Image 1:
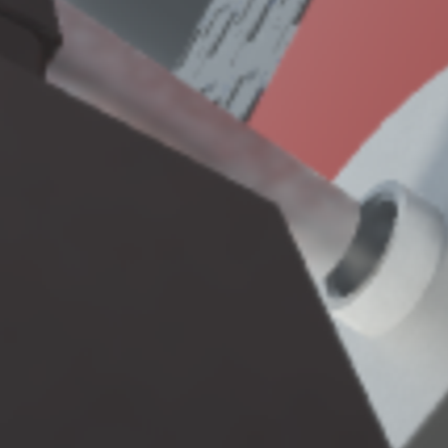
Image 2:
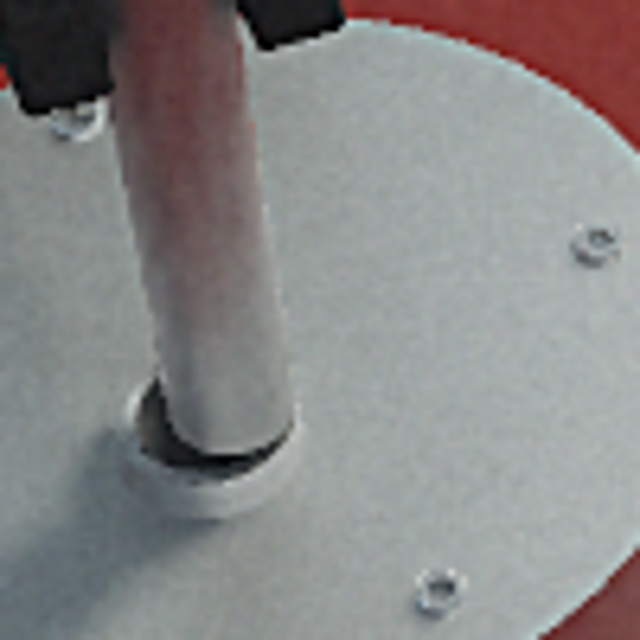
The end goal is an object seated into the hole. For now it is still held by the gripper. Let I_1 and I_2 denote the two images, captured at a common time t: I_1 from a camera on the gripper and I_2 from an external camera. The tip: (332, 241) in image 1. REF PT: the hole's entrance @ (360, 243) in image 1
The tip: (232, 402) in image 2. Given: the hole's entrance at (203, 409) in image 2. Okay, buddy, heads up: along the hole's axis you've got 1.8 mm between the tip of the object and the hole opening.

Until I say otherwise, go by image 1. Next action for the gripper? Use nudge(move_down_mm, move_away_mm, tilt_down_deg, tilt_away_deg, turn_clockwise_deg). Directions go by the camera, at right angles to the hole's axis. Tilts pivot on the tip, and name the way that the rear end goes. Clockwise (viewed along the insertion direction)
nudge(-1.4, -2.3, 1, -2, 0)
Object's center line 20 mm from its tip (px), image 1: (172, 131)
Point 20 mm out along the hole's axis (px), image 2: (173, 248)
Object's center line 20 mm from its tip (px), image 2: (204, 247)
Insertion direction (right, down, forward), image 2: [0.02, 0.65, 0.76]
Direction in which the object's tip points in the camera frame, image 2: [0.01, 0.62, 0.79]
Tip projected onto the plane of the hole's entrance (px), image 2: (234, 416)
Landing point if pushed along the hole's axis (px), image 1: (346, 251)
